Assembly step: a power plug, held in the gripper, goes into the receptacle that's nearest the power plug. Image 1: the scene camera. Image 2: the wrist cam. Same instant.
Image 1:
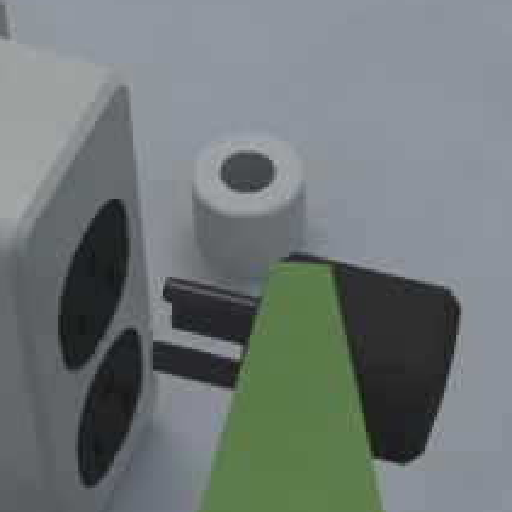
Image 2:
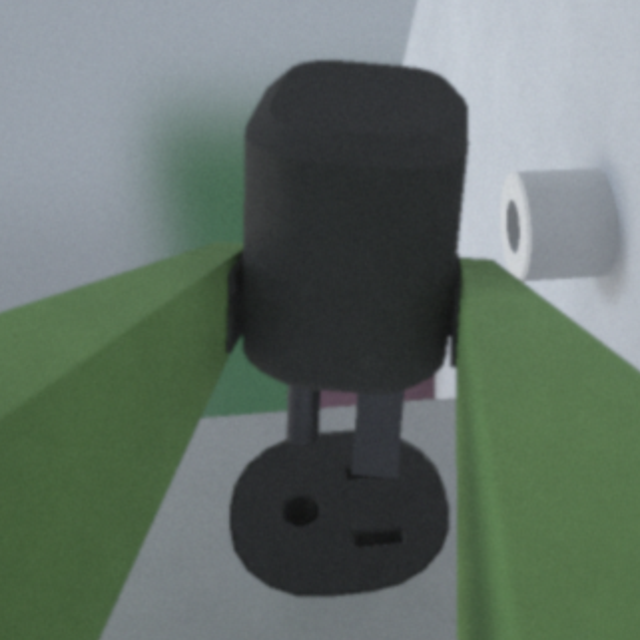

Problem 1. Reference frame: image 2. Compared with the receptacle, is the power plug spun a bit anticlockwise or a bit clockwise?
clockwise
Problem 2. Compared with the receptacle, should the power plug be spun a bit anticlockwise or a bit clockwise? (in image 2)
anticlockwise
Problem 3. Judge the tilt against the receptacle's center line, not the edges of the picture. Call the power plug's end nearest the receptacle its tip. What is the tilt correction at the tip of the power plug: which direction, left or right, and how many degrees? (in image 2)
Right, 2°
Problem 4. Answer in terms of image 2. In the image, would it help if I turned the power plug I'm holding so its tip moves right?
Yes
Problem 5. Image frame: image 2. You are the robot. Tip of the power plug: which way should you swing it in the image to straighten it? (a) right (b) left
a
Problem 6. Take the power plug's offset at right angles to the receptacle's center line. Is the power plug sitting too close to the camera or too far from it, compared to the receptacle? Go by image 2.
Too close
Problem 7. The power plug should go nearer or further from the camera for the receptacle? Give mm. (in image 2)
Further, 1.0 mm.
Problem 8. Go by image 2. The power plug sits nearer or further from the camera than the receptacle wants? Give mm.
Nearer, 1.0 mm.
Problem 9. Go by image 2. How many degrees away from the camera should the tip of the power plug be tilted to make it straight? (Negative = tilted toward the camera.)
7°
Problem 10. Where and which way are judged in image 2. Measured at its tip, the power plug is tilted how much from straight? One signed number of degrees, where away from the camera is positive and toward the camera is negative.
-7°
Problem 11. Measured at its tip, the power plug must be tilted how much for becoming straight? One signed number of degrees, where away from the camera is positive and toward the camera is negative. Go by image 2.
+7°
